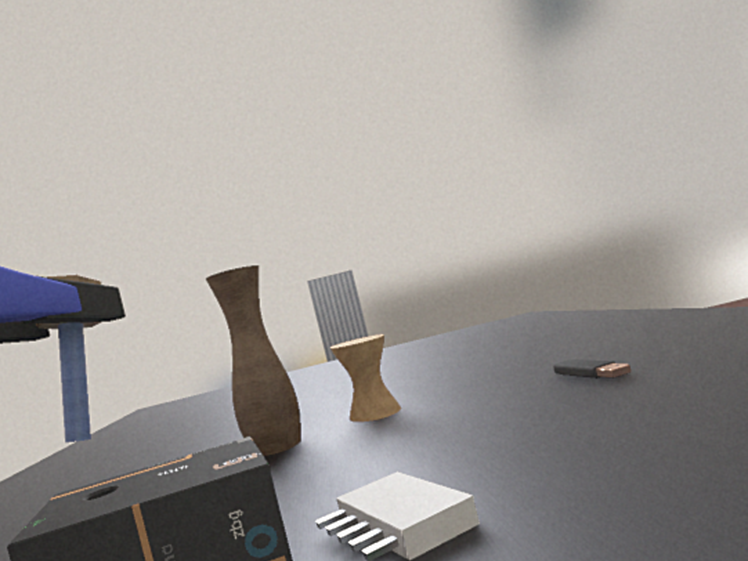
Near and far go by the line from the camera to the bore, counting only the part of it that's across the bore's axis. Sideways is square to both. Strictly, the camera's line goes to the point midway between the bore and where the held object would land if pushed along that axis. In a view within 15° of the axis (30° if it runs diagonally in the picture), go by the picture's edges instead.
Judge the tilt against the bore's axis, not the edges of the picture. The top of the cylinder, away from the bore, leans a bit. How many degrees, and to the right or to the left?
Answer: 9.7° to the right

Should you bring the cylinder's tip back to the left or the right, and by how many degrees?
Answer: The right, 9.7°

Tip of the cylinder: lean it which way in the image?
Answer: Right

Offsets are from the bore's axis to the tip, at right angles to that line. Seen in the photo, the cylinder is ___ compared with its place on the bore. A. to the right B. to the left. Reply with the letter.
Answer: B

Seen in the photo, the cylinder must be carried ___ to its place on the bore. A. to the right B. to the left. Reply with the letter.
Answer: A
